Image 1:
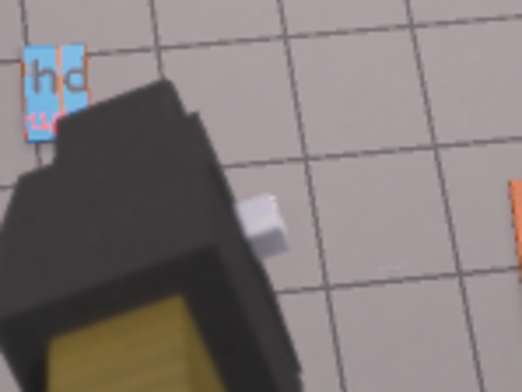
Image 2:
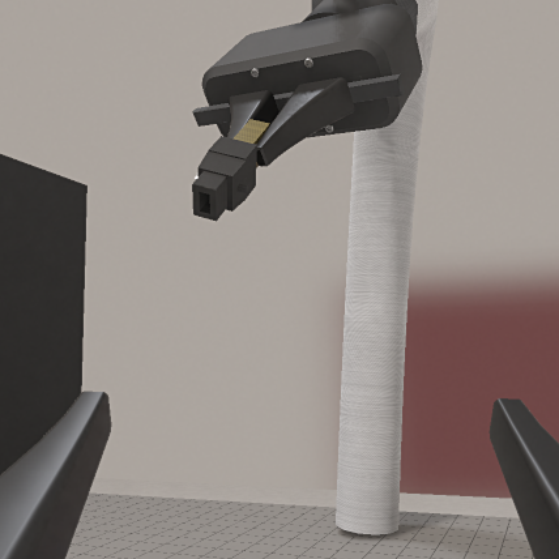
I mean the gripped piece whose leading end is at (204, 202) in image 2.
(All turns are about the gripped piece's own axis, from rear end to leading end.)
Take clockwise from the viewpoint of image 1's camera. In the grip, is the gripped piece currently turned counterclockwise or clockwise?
counterclockwise
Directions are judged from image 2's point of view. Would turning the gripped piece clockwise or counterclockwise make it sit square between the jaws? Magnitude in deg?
22 degrees counterclockwise
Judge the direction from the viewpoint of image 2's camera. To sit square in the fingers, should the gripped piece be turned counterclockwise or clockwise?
counterclockwise
